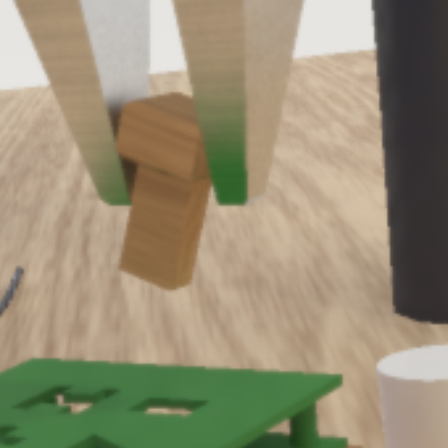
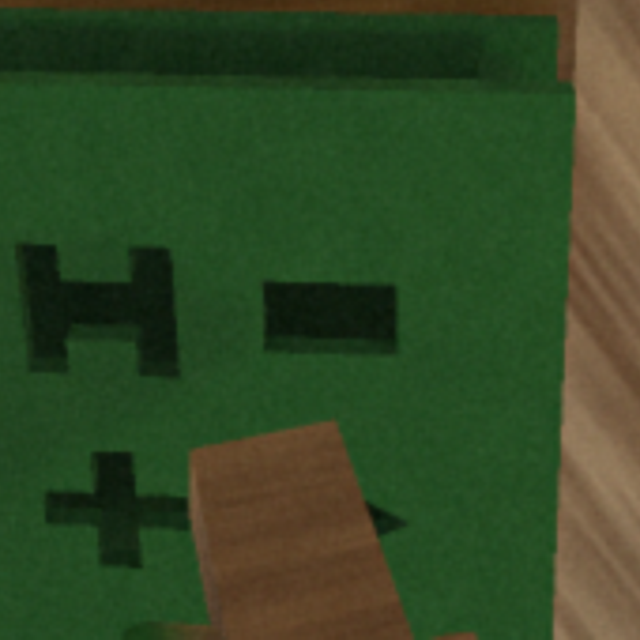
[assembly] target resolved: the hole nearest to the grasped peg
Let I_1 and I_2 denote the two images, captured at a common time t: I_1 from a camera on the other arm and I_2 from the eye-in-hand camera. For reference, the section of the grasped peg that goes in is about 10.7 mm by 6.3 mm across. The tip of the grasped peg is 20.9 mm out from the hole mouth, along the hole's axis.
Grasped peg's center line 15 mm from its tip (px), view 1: (171, 192)
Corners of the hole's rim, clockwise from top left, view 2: (260, 280), (396, 285), (396, 356), (263, 352)
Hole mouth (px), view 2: (328, 319)
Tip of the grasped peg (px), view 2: (263, 470)
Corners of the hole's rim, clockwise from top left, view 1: (125, 410), (150, 397), (210, 401), (186, 414)
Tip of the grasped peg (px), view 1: (154, 276)
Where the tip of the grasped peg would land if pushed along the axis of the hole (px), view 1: (167, 396)
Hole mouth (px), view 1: (168, 405)
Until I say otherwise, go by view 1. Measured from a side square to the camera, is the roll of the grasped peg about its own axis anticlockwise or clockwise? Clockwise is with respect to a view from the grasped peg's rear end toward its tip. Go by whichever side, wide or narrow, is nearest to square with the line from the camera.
Clockwise
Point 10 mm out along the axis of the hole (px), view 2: (321, 408)
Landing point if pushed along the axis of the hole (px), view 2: (290, 269)
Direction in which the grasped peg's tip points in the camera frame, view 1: [-0.19, 0.86, 0.48]
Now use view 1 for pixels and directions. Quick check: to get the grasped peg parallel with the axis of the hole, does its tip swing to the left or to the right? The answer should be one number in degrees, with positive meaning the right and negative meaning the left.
17
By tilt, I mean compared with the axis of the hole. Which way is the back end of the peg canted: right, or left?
It's canted right.
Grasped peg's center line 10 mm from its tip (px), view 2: (297, 596)
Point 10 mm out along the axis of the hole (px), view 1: (161, 348)
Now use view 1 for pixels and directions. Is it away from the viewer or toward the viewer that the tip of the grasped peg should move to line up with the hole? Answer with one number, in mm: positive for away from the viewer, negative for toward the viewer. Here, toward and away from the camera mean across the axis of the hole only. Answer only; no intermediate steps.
-6.2
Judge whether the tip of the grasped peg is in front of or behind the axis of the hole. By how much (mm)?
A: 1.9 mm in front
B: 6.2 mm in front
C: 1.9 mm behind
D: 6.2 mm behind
D
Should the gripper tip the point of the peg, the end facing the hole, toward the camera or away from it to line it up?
Toward the camera
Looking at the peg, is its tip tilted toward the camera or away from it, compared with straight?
away
